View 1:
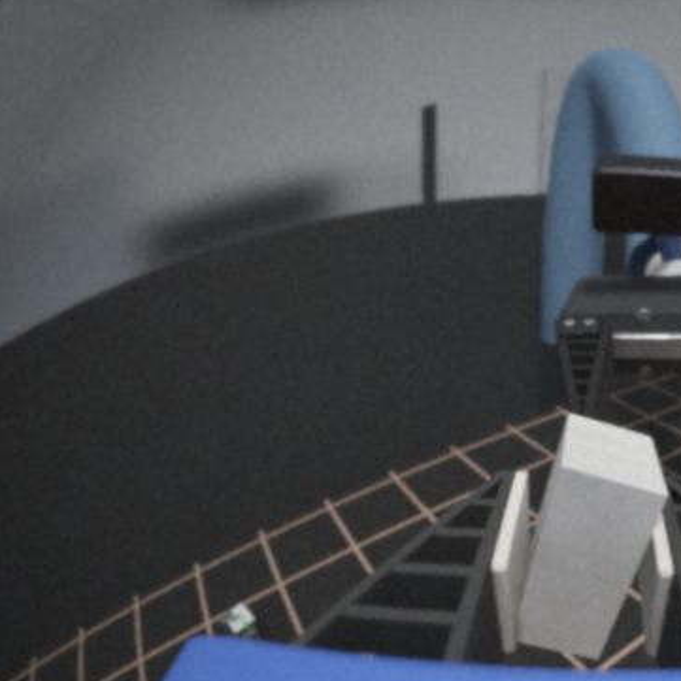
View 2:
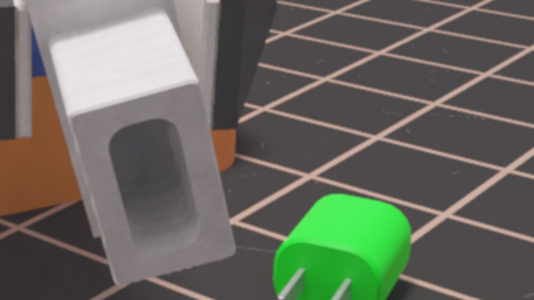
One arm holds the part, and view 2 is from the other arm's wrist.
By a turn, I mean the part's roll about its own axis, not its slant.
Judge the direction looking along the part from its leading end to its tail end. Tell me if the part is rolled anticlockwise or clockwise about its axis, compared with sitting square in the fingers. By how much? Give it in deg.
15° anticlockwise

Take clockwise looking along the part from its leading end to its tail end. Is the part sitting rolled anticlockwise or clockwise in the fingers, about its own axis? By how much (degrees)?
15° anticlockwise

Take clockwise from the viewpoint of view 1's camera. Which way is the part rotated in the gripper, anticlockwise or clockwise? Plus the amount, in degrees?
15° clockwise
